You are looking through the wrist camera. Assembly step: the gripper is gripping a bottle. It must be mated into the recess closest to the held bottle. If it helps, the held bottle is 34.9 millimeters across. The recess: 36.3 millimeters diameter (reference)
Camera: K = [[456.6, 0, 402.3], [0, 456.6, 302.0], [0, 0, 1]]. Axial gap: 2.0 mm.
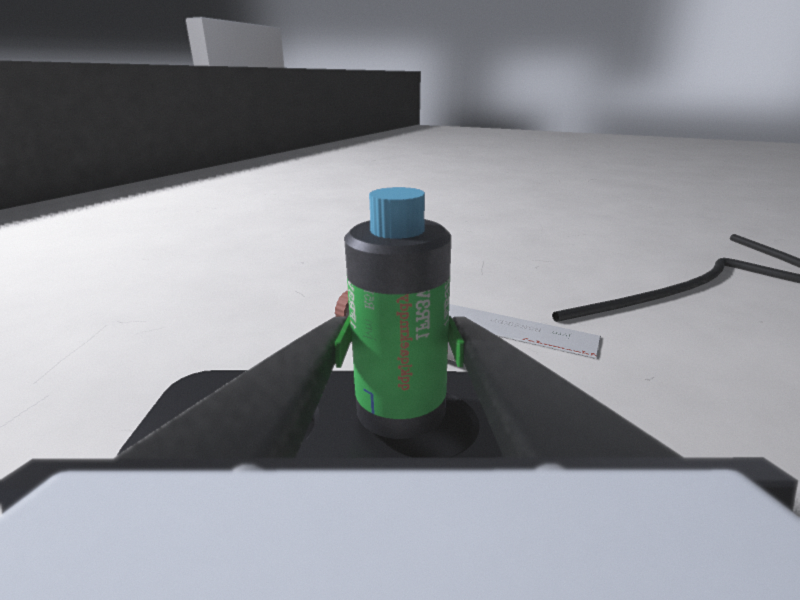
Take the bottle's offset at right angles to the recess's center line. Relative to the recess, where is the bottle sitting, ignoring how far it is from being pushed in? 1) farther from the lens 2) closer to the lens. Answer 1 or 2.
1
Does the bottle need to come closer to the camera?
Yes.
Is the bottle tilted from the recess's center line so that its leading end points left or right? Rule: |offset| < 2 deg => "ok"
ok
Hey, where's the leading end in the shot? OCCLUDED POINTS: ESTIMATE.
[401, 411]
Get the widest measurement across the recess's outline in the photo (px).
93 px
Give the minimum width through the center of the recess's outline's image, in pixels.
63 px
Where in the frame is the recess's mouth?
[427, 421]
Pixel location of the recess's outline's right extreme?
[473, 422]
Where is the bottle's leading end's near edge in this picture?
[399, 439]
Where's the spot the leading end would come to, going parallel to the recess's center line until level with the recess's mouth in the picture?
[401, 415]
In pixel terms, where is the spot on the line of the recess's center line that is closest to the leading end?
[427, 417]
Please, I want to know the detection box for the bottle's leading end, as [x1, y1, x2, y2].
[362, 387, 440, 439]
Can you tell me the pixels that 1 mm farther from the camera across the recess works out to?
1.7
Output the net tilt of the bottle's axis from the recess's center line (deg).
1 deg
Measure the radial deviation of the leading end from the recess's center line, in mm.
10.9 mm
